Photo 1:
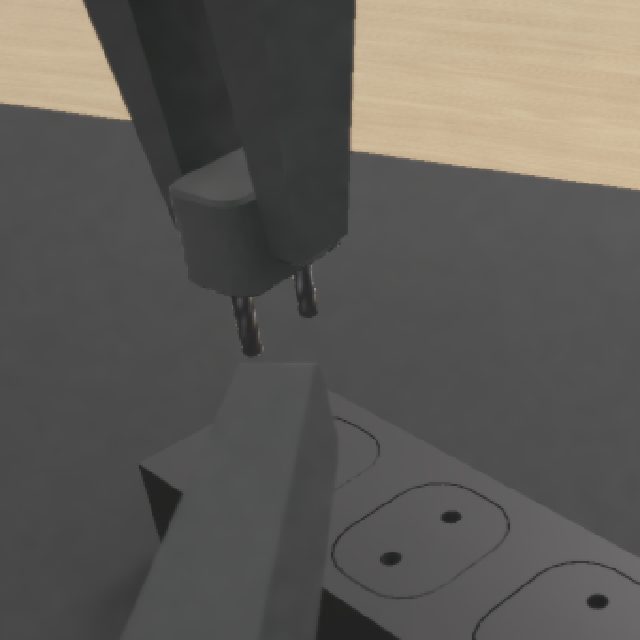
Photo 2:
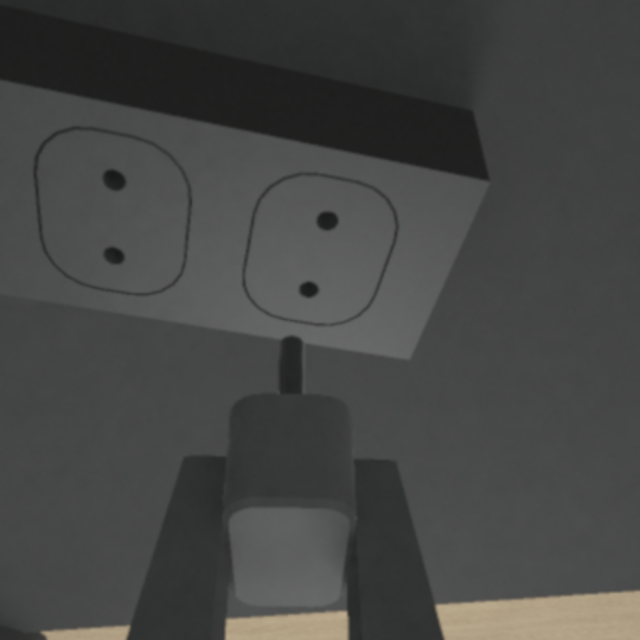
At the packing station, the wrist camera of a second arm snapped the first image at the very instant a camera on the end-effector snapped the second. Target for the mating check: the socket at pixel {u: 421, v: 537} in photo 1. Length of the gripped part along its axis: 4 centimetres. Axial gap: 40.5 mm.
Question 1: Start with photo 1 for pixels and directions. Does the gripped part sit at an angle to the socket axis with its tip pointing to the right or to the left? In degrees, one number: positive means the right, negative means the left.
0

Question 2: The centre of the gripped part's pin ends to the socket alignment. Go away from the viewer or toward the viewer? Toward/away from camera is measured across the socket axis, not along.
Toward

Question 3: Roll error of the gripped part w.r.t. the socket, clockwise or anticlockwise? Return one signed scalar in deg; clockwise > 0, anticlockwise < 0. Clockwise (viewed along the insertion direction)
-10

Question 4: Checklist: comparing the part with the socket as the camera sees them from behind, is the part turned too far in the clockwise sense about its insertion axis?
No

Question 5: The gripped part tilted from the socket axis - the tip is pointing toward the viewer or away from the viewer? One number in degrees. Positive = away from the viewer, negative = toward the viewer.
0
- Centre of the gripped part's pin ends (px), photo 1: (281, 333)
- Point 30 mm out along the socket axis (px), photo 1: (409, 431)
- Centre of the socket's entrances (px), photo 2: (114, 219)
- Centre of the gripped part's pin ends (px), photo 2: (291, 379)
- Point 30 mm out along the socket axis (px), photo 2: (90, 314)
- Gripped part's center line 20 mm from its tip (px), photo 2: (289, 462)
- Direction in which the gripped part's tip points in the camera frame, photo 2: [0.00, -0.82, 0.57]
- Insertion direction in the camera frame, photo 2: [0.00, -0.82, 0.57]
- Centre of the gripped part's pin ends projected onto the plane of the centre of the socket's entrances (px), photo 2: (293, 246)
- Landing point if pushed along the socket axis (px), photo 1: (307, 474)

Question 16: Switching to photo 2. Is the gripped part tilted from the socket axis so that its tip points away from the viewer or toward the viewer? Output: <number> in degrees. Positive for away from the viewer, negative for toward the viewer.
0

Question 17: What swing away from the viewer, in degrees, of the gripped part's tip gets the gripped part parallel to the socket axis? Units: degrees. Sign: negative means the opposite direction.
0

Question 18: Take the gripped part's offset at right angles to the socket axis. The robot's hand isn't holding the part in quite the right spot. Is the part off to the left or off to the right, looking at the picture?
It's off to the right.

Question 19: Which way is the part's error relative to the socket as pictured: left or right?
Right
